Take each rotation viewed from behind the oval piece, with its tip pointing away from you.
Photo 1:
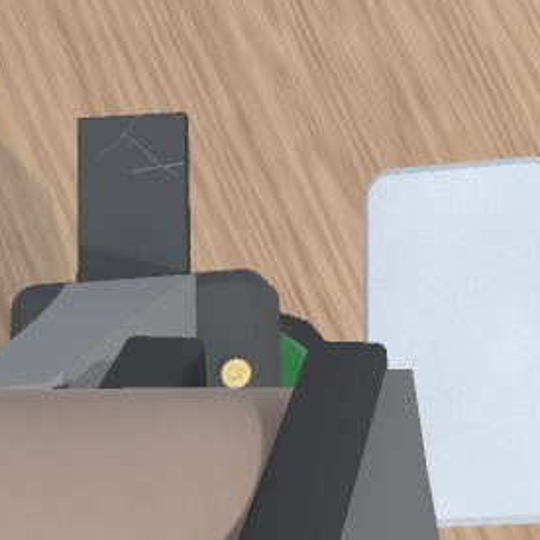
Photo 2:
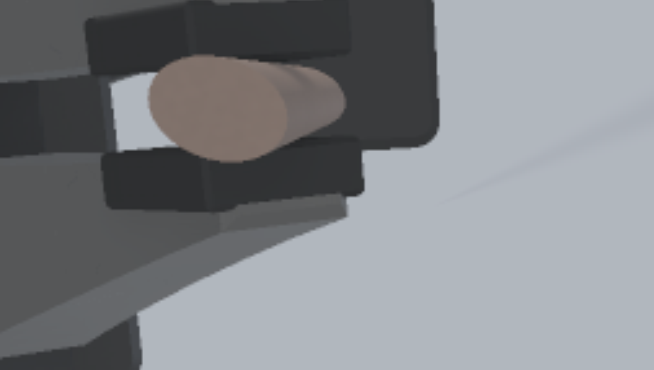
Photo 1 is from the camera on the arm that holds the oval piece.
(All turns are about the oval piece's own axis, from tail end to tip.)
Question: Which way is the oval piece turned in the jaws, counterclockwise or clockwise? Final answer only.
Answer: Counterclockwise

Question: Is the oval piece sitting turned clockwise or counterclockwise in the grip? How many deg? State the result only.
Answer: Counterclockwise, 20°
